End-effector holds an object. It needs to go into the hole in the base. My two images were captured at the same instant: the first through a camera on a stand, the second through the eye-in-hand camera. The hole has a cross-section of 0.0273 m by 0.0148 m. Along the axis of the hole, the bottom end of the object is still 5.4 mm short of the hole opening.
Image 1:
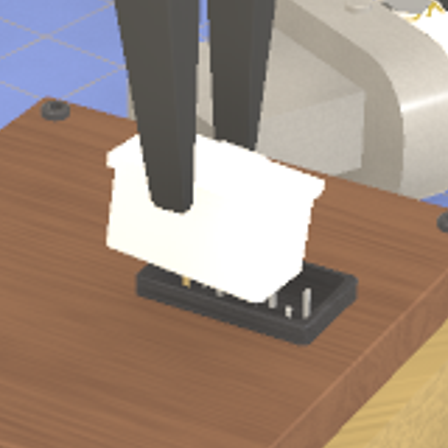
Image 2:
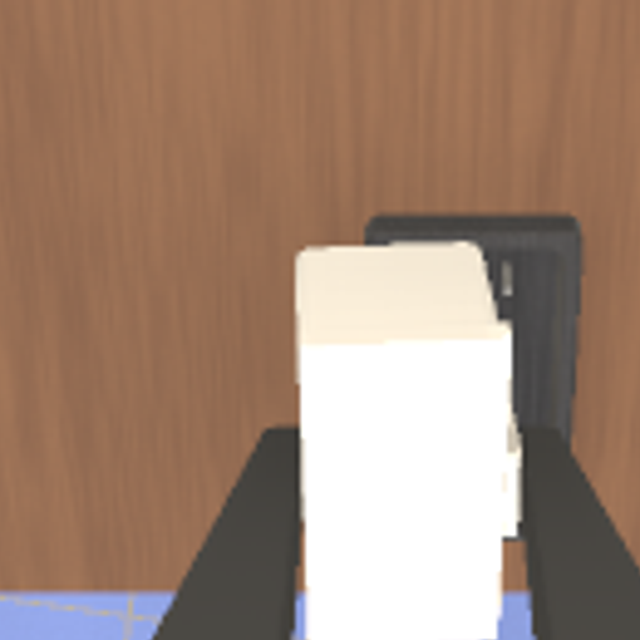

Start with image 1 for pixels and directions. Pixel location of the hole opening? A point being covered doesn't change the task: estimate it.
(246, 275)

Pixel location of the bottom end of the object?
(203, 258)

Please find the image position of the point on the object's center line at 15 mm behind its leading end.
(216, 168)

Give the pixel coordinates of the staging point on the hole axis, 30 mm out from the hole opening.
(251, 98)

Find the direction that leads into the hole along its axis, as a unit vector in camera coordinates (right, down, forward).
[-0.01, 0.80, 0.60]

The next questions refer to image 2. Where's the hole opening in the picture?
(470, 395)

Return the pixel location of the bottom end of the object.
(388, 388)

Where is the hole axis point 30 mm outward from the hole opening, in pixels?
(485, 605)

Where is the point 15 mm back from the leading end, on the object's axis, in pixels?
(404, 501)

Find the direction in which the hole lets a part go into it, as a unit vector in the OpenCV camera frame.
[0.00, -0.54, 0.84]

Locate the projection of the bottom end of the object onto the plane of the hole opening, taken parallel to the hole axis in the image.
(388, 357)

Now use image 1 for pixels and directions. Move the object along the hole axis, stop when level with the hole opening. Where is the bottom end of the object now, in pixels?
(202, 289)

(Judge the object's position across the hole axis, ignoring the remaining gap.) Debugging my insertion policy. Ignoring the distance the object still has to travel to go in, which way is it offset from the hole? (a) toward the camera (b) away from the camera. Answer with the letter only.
a

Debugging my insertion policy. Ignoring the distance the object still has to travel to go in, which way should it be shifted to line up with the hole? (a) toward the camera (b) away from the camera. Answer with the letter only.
b

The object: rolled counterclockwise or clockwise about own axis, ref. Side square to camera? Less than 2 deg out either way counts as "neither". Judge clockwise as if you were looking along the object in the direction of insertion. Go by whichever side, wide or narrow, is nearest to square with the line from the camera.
Clockwise

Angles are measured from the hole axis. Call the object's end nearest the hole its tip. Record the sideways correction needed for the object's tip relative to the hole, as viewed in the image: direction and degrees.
Right, 6.4°

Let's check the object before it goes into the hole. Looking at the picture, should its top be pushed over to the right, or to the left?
Left

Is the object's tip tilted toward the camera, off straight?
Yes.

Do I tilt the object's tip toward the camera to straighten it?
No.

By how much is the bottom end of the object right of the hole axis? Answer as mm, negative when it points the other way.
-7

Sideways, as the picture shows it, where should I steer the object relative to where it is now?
Further right
